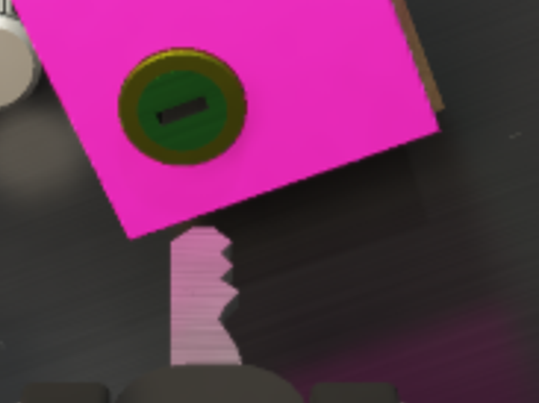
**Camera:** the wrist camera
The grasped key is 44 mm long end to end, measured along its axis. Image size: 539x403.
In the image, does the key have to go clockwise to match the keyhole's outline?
No.
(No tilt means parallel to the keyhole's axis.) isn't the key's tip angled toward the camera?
yes
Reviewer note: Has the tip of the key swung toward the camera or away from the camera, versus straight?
The tip has swung 3° toward the camera.
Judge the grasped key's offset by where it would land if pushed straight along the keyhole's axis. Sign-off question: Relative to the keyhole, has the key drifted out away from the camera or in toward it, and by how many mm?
In toward the camera, 4.6 mm
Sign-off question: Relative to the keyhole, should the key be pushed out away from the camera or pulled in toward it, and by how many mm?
Out away from the camera, 4.6 mm
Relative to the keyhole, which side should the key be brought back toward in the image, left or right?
Left
